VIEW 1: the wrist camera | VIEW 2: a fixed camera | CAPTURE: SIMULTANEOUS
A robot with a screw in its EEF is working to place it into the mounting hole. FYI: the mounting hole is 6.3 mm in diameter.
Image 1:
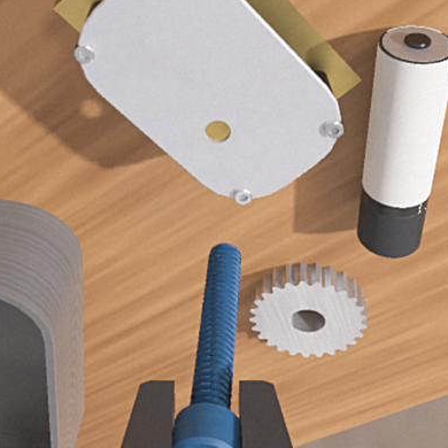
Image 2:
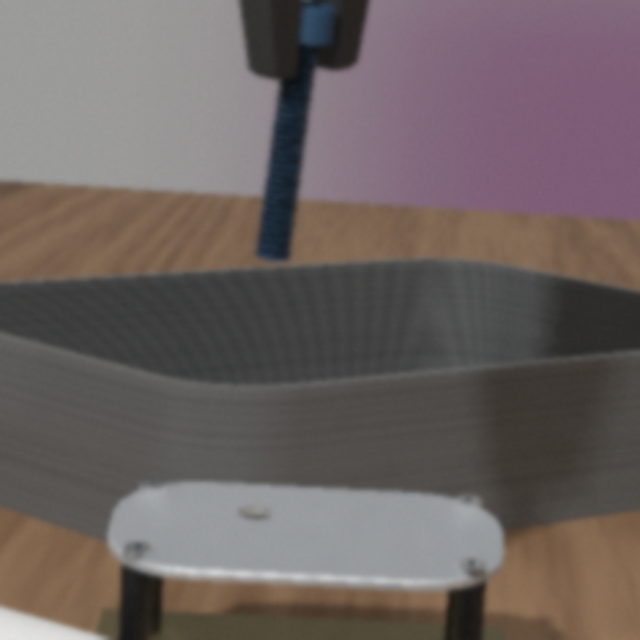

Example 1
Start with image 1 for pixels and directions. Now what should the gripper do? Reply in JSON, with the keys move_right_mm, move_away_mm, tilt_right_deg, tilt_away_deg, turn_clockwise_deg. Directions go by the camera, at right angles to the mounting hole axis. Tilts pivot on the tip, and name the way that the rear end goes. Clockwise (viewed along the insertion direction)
{"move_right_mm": -0.7, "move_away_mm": 1.1, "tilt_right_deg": 5, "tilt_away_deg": 2, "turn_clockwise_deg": 0}
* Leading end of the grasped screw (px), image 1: (225, 254)
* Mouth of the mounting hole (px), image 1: (217, 131)
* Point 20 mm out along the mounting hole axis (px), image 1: (219, 181)
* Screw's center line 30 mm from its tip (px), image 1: (211, 389)
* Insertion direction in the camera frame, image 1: [0.00, -0.49, 0.87]
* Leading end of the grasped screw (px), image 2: (272, 257)
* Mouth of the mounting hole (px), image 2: (256, 512)
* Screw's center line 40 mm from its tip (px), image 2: (305, 14)
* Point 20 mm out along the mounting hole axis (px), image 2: (262, 398)
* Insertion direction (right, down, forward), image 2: [-0.08, 0.96, 0.26]
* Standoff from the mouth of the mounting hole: 44.6 mm
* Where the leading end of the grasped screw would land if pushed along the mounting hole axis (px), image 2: (258, 515)
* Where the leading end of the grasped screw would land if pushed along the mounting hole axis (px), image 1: (220, 127)
